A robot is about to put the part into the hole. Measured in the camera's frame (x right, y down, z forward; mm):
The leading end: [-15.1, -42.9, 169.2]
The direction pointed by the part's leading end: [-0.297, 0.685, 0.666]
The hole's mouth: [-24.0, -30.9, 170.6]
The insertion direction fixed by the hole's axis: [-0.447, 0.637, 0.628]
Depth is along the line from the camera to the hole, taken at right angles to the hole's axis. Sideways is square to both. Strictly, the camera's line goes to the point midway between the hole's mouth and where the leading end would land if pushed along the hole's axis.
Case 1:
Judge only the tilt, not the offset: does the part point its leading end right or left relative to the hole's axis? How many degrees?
Right, 9°
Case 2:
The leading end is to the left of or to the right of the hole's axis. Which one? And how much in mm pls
Right, 2 mm
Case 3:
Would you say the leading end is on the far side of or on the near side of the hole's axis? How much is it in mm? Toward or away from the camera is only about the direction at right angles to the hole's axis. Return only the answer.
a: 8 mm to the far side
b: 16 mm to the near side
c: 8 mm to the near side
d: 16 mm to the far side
a
